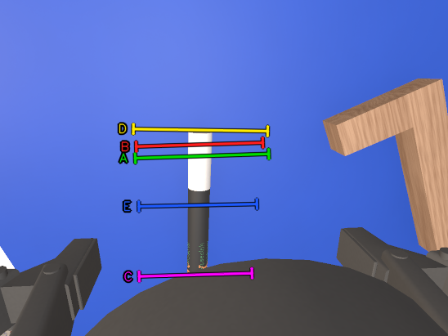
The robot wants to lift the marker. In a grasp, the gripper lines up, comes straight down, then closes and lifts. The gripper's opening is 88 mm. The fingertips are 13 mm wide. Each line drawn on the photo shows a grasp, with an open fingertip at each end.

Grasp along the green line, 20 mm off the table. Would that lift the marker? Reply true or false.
false
